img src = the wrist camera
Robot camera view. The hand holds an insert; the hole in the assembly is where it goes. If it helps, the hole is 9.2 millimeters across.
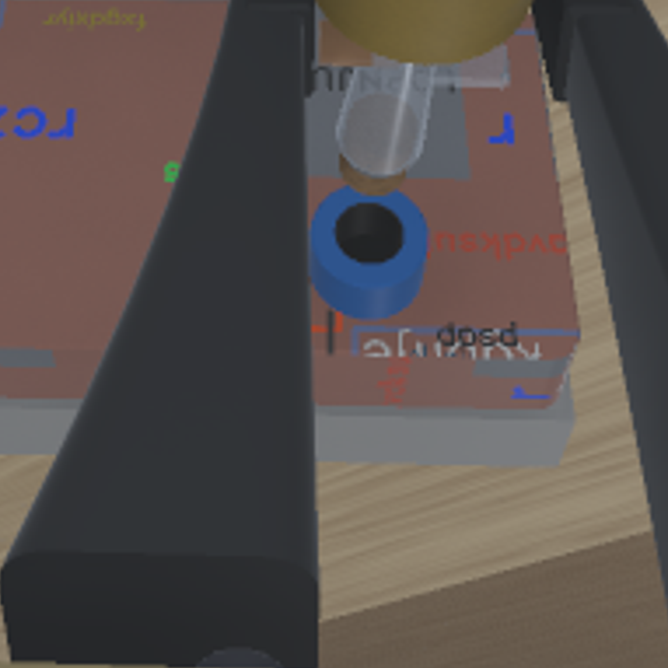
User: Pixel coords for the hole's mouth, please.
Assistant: (369, 232)
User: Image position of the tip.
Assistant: (372, 166)
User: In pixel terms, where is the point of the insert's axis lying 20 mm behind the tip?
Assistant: (390, 91)
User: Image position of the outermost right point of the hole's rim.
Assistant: (402, 237)
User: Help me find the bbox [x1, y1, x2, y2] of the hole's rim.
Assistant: [336, 203, 402, 262]
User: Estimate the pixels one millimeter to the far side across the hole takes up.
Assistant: 6.4
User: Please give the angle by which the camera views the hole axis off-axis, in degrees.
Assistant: 29
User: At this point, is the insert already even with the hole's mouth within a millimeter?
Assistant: No
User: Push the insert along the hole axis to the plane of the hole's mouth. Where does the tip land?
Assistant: (366, 222)
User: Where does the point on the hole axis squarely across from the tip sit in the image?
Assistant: (375, 177)
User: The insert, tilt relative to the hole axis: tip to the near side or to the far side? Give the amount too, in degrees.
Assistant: 4 deg to the far side
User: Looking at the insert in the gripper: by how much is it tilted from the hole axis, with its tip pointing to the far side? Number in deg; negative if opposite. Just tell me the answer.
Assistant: +4
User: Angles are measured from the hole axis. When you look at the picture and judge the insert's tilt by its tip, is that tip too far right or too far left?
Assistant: The tip is too far left.
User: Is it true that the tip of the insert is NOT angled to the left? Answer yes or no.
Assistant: no
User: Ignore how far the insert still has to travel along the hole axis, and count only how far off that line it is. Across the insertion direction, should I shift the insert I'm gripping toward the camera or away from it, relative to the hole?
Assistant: I should shift it toward the camera.
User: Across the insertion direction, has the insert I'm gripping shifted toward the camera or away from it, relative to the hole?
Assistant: It has shifted away from the camera.
